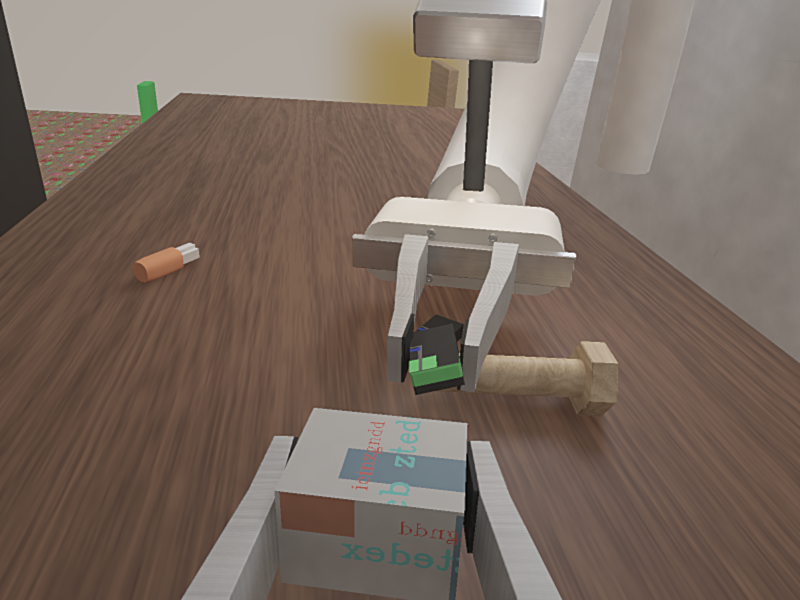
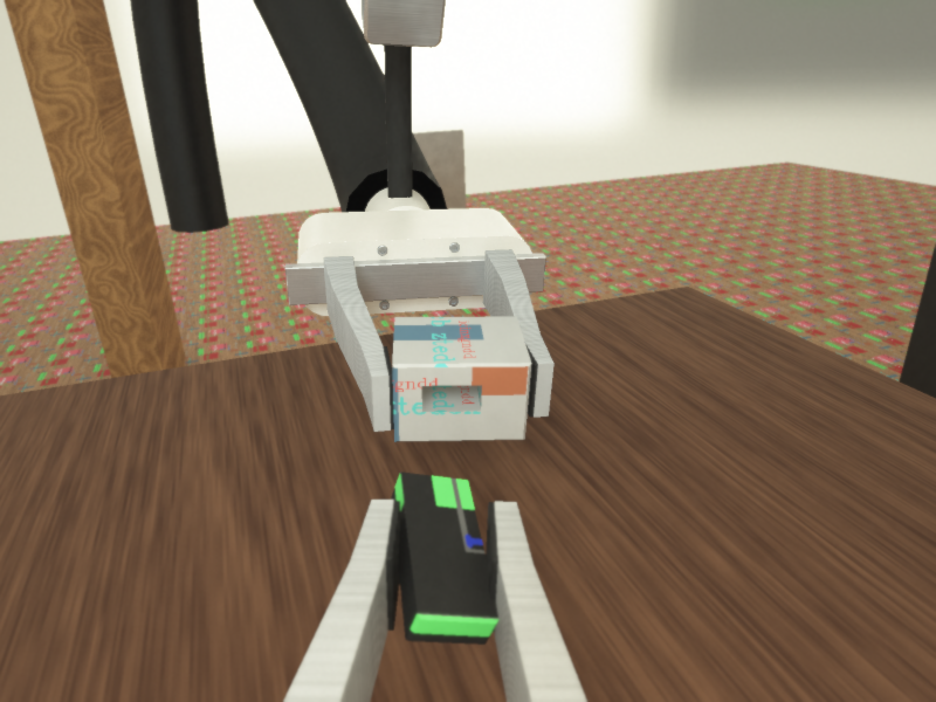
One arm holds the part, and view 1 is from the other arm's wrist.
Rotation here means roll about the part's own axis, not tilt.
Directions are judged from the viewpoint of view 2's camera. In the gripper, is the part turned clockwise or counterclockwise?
Clockwise
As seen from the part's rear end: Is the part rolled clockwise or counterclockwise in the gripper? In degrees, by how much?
17° clockwise
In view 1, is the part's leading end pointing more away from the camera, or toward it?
Toward
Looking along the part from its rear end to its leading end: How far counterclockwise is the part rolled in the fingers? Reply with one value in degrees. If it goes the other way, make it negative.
-17
